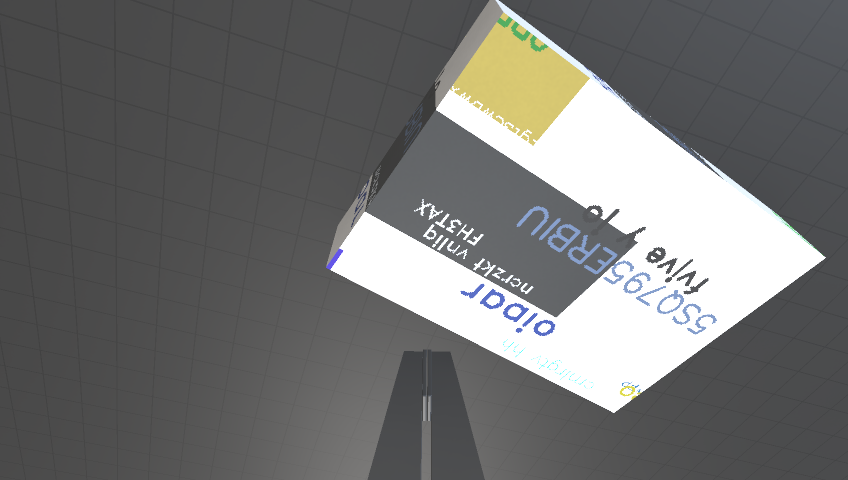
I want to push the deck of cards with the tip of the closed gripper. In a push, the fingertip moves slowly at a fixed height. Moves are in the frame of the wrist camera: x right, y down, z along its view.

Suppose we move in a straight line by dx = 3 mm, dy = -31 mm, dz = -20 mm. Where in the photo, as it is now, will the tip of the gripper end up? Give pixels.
(438, 257)

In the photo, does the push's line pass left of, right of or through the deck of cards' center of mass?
Left of it

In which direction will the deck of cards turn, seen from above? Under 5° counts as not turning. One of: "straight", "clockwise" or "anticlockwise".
clockwise

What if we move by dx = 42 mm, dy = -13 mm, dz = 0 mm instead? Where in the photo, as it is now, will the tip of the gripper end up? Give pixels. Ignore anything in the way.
(572, 317)

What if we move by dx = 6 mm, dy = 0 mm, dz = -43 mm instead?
(459, 411)
